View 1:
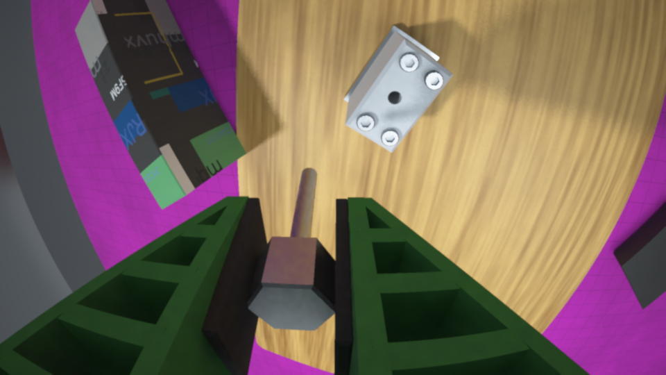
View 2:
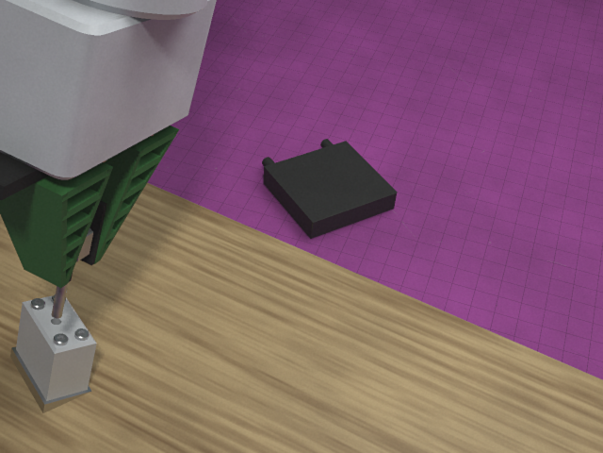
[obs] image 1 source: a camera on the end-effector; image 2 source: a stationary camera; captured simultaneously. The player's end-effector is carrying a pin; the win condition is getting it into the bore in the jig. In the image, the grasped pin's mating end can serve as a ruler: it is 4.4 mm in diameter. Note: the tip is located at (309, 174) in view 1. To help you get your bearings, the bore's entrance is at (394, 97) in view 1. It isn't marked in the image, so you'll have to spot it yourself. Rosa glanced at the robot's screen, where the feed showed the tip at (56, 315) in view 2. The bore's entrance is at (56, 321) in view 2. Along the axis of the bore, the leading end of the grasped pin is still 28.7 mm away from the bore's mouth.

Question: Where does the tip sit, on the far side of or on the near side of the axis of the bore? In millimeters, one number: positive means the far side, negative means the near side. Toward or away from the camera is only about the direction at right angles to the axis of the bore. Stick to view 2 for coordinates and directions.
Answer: -28.5

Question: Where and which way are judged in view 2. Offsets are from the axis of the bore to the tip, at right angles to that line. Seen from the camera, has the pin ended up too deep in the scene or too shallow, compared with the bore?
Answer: Too shallow
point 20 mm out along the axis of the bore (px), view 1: (401, 119)
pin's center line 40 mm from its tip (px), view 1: (292, 293)
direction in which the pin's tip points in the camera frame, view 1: [0.01, -0.55, 0.83]
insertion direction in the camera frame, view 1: [0.09, -0.57, 0.82]
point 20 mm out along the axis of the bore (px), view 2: (61, 288)
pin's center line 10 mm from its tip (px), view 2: (60, 296)
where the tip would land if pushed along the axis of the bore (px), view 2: (48, 364)
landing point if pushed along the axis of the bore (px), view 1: (321, 131)
